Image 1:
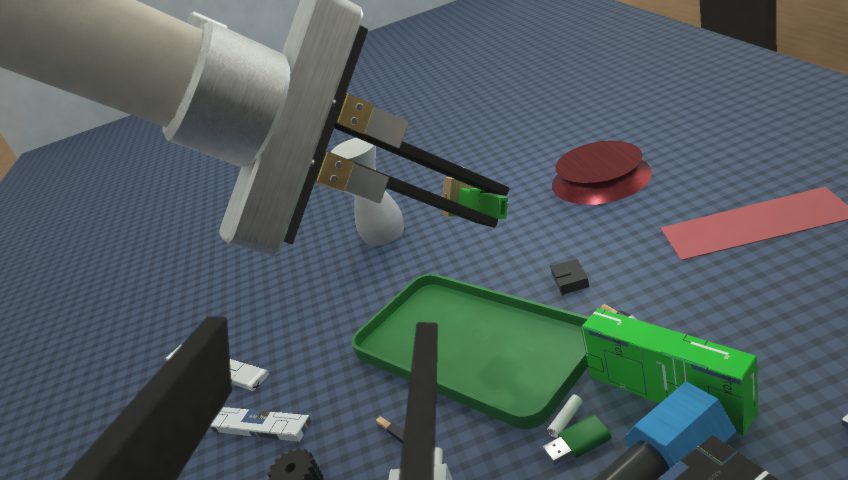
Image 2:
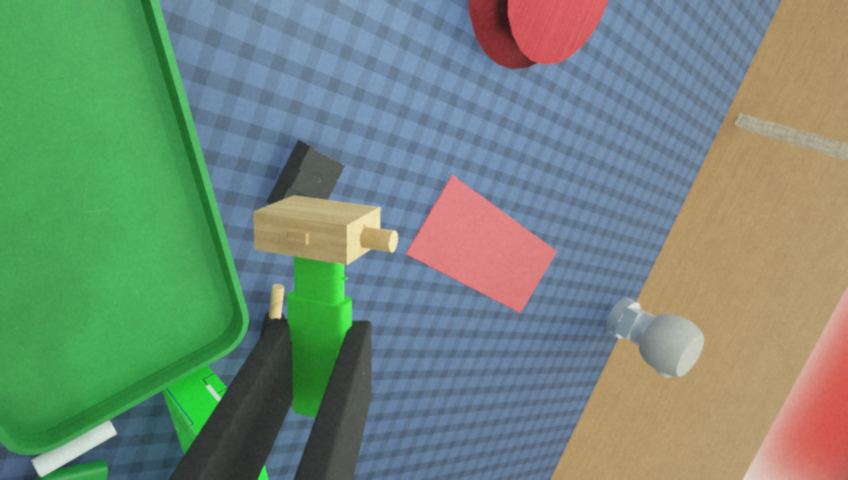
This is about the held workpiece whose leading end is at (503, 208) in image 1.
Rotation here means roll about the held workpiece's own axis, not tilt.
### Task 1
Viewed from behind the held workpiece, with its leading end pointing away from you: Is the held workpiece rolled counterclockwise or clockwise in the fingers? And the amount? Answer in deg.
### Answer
18° clockwise
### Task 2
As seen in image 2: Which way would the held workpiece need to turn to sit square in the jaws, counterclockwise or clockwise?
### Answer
Counterclockwise
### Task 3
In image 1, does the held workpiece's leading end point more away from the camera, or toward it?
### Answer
Toward
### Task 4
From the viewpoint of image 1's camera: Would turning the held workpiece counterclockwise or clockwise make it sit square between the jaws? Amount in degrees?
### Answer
18° clockwise
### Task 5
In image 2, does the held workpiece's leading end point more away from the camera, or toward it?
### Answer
Away
